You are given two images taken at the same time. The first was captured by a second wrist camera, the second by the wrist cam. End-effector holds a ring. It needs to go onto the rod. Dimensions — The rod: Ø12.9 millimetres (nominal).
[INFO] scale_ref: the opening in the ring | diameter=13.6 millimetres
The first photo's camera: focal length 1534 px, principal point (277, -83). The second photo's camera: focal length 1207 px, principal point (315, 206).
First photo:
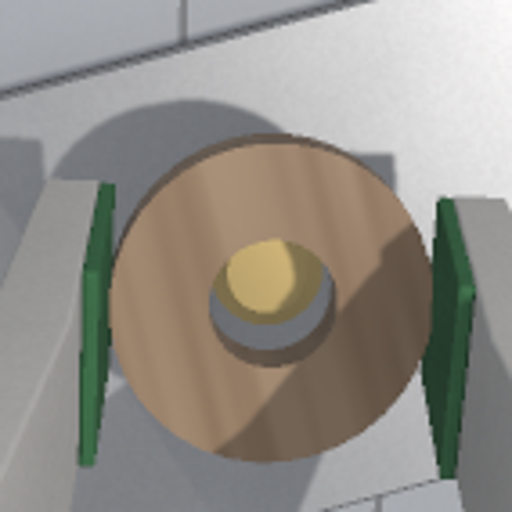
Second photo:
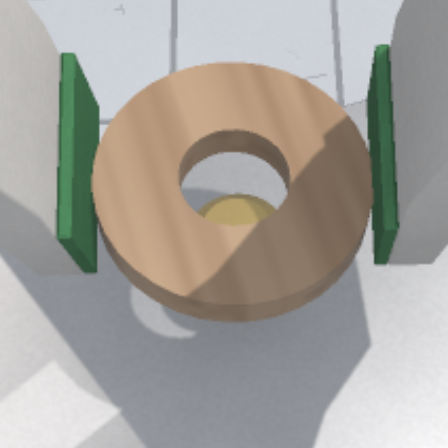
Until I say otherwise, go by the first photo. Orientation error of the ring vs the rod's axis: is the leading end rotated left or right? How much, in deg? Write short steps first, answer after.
Leading end at (268, 288)
10 mm back along its center line: (278, 319)
If it were straight, that would be at (271, 313)
The difference has a component of 6.8 px right
At about 9.84 px/mm, that's 6.8 / 9.84 = 0.7 mm
Its tail end leans asin(0.7 / 10) = 4° that way, so its leading end points left
=> left, 4 degrees
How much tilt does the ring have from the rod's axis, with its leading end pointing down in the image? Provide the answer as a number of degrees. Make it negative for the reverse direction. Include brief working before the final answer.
Leading end at (268, 288)
10 mm back along its center line: (278, 319)
If it were straight, that would be at (271, 313)
The difference has a component of 5.7 px down in the image
At about 9.8 px/mm, that's 5.7 / 9.8 = 0.6 mm
Its tail end leans asin(0.6 / 10) = 3° that way, so its leading end points up in the image
=> -3
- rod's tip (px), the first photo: (267, 273)
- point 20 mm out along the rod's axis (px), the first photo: (272, 322)
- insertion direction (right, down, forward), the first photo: [-0.03, -0.02, 1.00]
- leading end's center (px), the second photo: (233, 198)
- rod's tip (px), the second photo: (236, 227)
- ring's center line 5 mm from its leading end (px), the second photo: (234, 177)
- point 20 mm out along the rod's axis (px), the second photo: (227, 137)
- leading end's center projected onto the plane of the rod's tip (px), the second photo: (236, 226)
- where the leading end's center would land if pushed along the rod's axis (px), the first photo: (267, 272)
